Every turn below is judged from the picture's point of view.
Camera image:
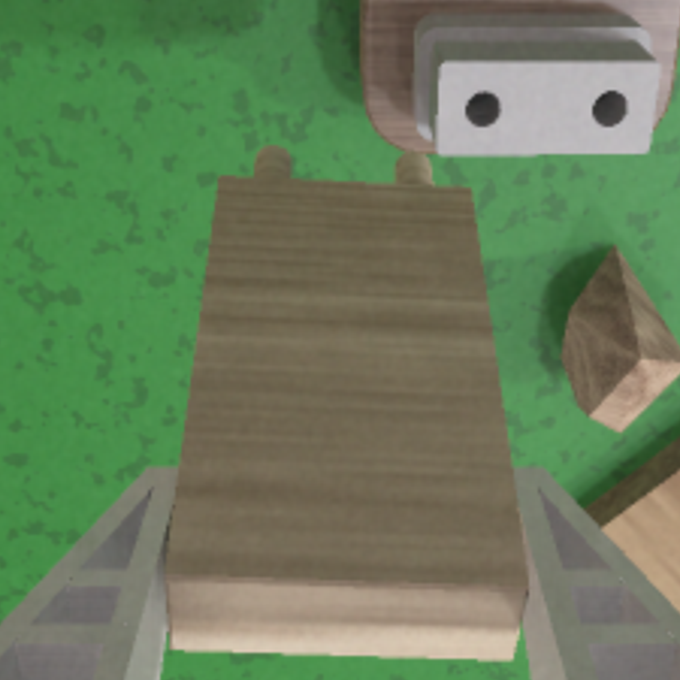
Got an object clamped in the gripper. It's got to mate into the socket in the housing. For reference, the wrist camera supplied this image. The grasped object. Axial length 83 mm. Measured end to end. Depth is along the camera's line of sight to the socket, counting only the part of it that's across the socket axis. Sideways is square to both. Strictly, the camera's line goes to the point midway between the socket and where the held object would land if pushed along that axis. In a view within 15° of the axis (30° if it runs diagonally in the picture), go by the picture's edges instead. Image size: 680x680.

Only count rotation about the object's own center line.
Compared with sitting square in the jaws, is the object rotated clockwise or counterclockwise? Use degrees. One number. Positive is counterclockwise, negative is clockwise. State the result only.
-3.1
